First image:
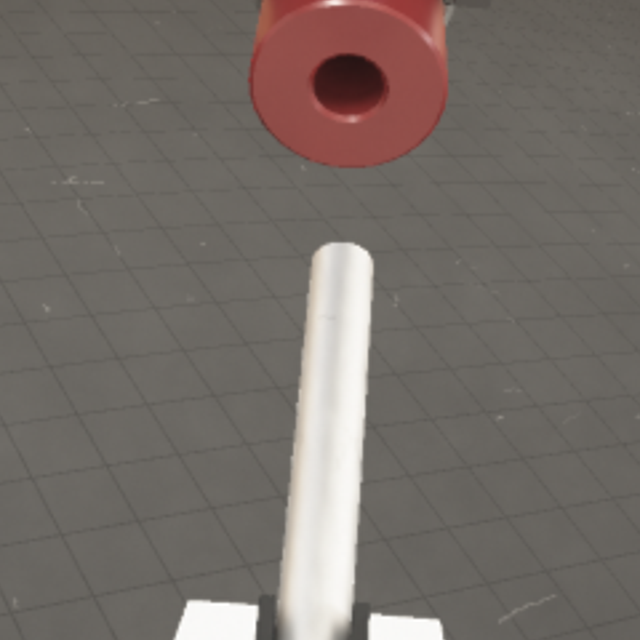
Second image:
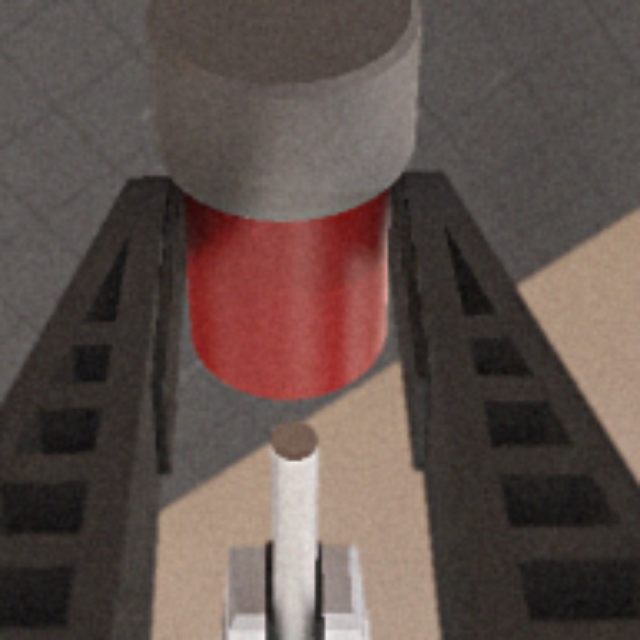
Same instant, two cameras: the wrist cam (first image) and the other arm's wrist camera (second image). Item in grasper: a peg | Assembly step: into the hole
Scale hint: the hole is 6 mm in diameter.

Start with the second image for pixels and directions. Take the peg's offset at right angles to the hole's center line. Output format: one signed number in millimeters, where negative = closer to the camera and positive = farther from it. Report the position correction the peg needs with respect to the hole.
-4.2

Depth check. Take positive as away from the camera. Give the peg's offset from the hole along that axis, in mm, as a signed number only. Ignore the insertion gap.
+4.2

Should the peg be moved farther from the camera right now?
No

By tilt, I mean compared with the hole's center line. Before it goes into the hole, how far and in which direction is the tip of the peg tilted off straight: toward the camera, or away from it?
6.4° toward the camera

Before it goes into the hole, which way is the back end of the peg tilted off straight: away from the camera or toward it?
The back end is tilted 6.4° away from the camera.
